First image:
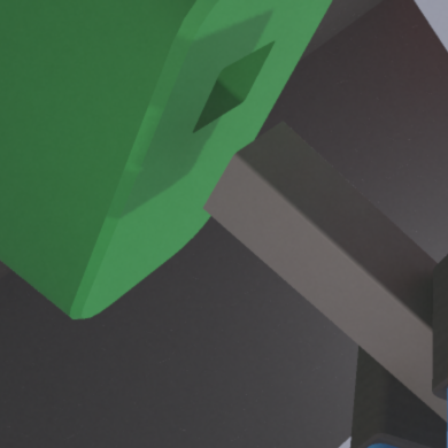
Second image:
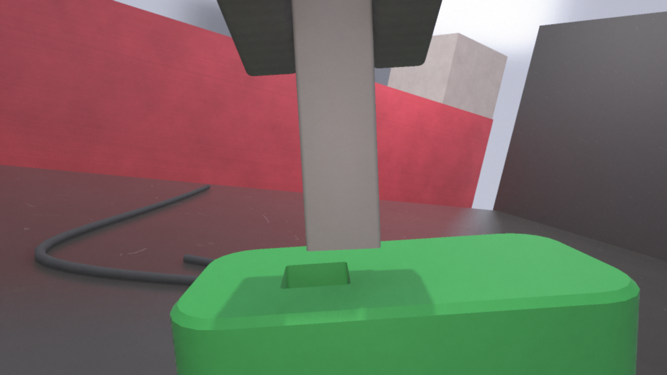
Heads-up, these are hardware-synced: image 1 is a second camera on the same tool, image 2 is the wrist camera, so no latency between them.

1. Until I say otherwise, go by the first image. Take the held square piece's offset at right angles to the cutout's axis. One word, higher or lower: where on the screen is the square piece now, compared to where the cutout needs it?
lower
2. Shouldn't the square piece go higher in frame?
Yes
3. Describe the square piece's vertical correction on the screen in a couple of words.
Move it up
